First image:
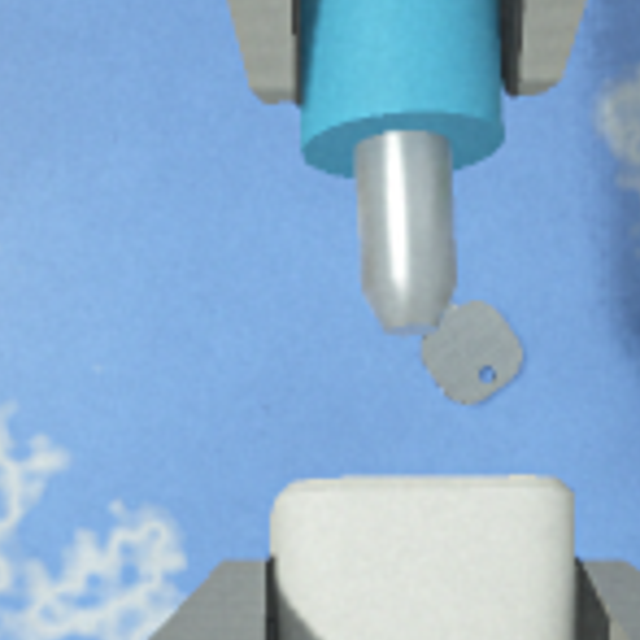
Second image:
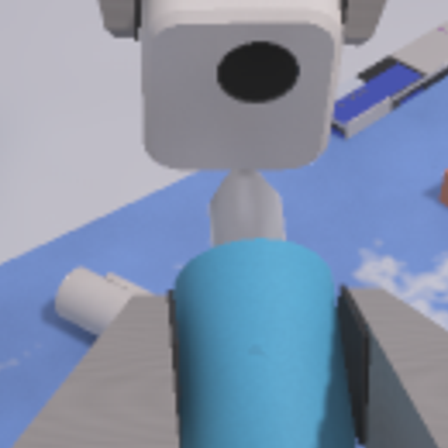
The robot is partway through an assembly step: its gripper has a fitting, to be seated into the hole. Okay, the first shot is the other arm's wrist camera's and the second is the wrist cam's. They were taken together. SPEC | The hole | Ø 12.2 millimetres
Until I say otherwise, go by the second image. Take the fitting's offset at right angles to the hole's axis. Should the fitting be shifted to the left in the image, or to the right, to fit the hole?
It should be shifted to the right.
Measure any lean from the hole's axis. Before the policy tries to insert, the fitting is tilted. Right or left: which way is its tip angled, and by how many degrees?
Left, 2 degrees
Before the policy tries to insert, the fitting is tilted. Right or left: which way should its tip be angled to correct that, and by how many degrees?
Right, 2 degrees
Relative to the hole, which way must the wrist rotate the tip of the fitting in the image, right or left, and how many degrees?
Right, 2 degrees
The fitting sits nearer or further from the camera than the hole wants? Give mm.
Further, 4.7 mm.
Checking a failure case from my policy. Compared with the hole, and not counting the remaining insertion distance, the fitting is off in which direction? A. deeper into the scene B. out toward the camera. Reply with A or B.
A
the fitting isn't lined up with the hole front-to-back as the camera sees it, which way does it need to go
forward, toward the camera
